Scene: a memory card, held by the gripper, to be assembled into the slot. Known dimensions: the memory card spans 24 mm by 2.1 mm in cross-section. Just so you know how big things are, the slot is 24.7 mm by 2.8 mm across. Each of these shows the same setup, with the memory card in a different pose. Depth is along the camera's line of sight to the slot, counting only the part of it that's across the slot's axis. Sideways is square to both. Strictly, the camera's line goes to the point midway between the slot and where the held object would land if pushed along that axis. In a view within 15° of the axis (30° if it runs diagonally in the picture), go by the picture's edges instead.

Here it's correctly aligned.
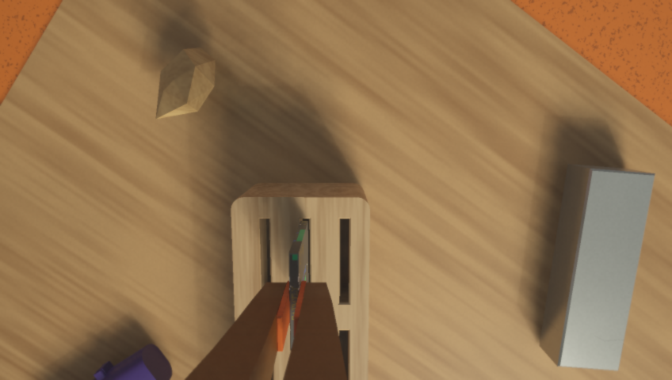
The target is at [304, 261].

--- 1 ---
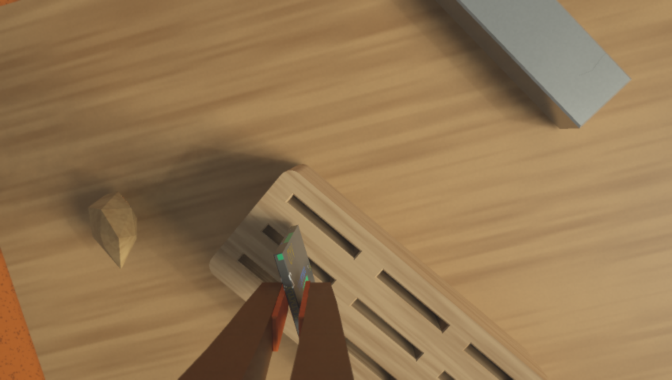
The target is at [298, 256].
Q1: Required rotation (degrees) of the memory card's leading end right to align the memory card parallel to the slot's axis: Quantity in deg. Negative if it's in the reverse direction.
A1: 1
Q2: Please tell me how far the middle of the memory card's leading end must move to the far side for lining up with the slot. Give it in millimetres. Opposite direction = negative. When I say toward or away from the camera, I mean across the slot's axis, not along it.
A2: -1.2
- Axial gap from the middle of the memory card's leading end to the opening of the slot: 1.5 mm

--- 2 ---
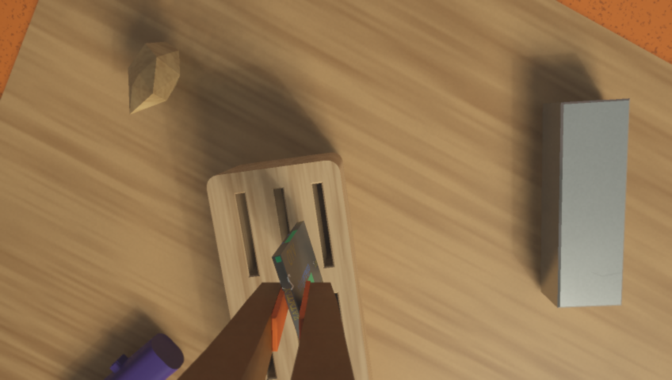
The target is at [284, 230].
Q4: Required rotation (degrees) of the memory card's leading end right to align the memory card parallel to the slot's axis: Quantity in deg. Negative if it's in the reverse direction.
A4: -2
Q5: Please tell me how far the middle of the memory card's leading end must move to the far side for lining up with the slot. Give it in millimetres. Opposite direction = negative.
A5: -3.4
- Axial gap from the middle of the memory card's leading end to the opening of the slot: 5.0 mm

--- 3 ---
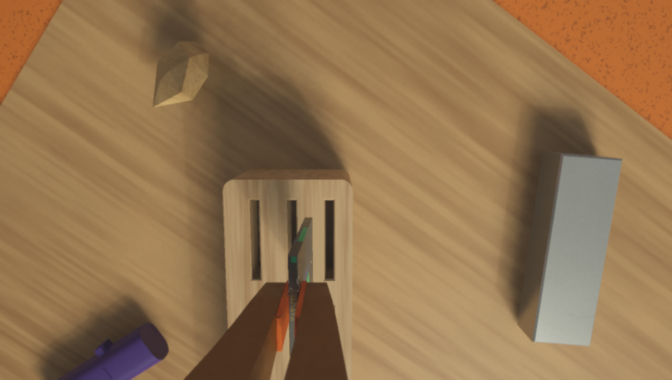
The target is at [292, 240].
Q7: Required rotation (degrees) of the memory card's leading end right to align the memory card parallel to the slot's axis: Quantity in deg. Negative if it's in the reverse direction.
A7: -2
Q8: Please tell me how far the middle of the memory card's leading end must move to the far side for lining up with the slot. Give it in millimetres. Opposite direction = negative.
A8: -0.8
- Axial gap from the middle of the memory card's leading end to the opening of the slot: 10.5 mm

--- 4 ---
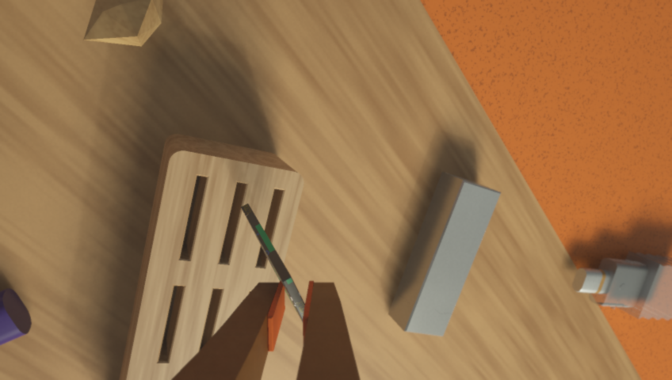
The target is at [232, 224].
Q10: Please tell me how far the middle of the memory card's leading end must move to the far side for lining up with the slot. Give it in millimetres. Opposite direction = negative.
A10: -2.7
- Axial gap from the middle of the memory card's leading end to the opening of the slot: 12.2 mm

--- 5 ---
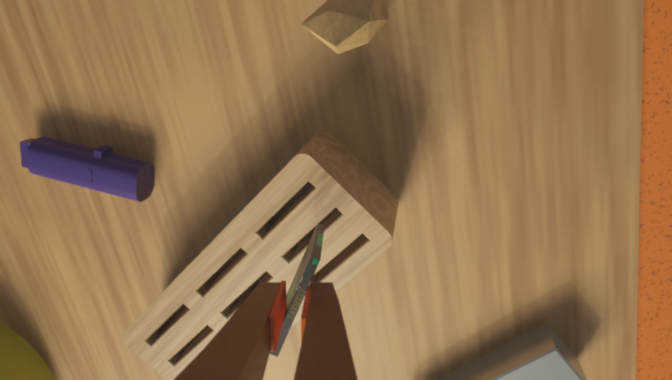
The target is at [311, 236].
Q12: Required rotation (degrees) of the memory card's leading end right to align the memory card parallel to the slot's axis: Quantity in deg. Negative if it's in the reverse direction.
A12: 4
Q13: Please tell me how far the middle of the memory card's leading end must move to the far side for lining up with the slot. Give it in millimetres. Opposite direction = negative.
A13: -1.4
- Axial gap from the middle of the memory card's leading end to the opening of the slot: 12.7 mm

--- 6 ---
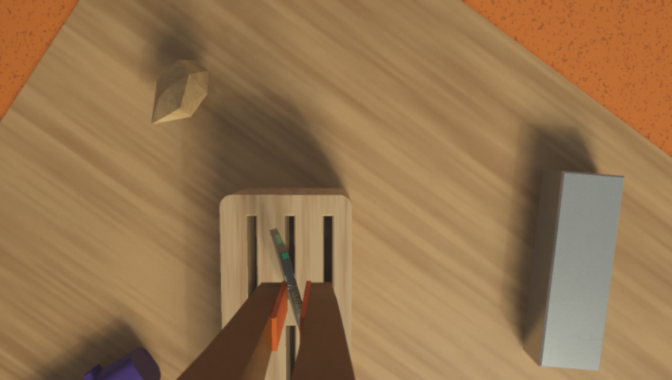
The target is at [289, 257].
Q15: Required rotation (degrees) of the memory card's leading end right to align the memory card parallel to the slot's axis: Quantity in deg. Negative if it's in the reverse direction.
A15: 12
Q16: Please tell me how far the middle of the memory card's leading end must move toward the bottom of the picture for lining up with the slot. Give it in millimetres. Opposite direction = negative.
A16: -2.0
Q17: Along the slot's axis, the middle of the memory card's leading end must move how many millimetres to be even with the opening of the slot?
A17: Hard to tell when looking along the axis: probably 1 to 17 mm. A side view would settle it.
